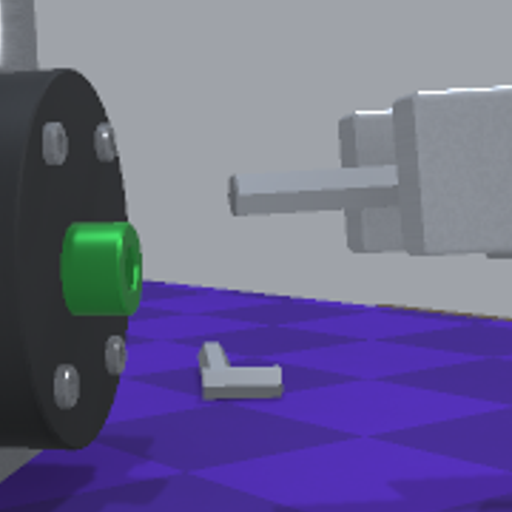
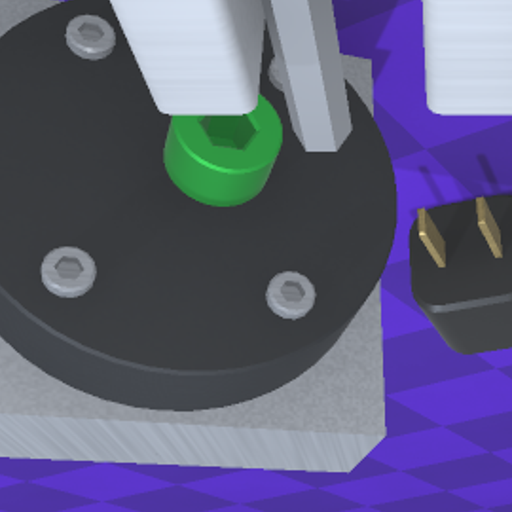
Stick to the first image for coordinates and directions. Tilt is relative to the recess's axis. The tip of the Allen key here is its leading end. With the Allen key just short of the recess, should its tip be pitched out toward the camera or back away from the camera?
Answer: Back away from the camera

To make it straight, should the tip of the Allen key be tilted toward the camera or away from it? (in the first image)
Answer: The tip should be tilted 21° away from the camera.

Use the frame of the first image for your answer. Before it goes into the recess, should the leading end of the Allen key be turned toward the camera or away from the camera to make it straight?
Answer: away

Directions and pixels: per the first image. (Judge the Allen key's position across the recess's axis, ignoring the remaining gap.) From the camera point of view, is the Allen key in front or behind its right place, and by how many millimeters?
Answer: In front, 9.1 mm

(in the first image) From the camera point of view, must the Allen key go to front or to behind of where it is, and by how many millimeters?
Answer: To behind, 9.1 mm

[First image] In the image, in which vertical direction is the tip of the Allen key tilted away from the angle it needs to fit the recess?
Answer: Down

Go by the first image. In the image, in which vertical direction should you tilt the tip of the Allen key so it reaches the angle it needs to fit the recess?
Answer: Up

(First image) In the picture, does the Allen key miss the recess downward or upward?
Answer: It misses upward in the picture.

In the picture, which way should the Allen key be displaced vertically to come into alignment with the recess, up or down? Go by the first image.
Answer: Down
